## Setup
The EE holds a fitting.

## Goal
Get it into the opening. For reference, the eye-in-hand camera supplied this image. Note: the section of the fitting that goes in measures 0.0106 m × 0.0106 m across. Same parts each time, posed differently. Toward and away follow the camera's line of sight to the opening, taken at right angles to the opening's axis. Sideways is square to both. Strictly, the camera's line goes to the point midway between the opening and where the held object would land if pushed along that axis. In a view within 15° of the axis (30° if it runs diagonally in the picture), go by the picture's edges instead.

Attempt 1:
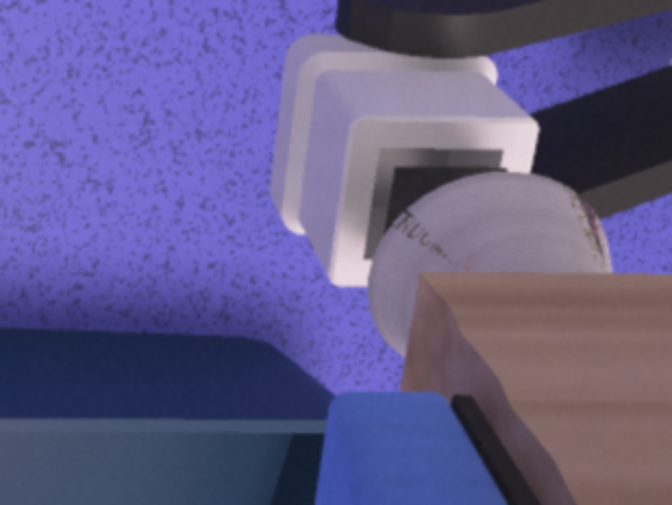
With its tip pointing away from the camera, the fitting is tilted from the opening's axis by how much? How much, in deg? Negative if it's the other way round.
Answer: 0
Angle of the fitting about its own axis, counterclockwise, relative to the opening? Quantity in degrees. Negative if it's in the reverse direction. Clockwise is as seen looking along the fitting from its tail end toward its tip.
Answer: 0
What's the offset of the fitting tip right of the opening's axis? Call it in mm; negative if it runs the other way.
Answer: 0.0
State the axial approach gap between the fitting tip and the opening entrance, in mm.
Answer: 2.2 mm

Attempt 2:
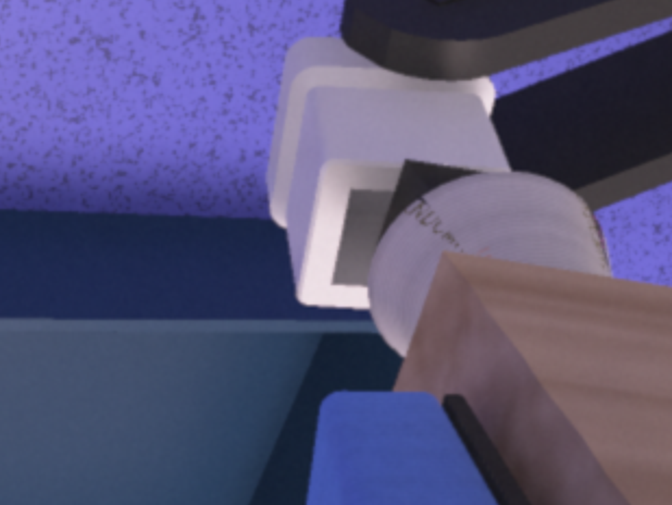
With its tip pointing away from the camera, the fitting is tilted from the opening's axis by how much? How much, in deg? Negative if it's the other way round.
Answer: 9
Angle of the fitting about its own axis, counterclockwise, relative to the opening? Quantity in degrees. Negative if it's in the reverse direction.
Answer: -9
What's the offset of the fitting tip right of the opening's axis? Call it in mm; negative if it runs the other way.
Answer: 4.1
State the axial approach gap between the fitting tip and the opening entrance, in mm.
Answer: 1.8 mm

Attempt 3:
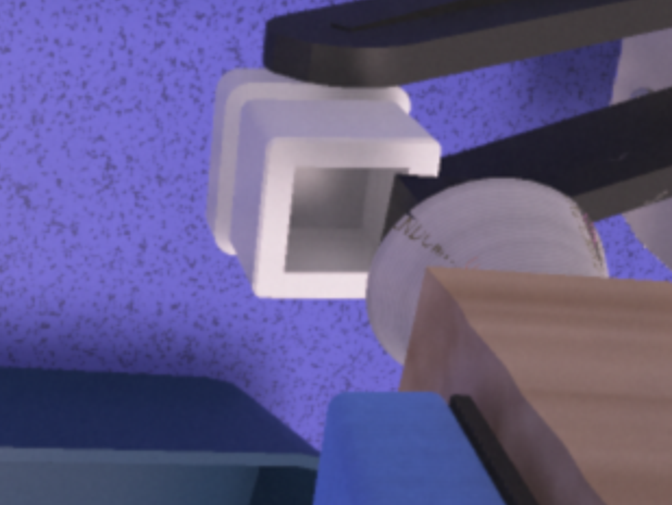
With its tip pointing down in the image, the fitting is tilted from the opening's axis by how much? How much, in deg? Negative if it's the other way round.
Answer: -2
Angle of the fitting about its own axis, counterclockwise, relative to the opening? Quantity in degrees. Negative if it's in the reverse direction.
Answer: -3
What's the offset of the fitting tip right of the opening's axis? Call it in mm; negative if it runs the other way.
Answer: 5.5
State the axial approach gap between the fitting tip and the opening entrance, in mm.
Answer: 11.3 mm

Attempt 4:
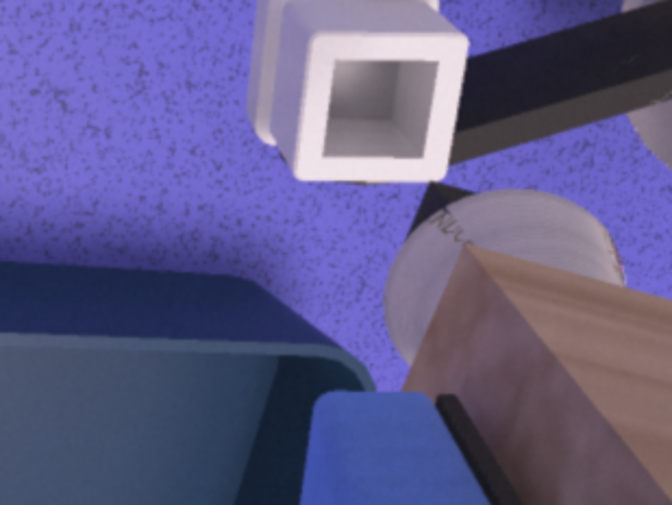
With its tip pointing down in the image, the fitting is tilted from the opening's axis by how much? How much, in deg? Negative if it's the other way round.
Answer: 4
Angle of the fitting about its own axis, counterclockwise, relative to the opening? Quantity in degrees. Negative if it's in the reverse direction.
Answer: -14
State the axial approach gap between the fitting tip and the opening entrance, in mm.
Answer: 28.8 mm
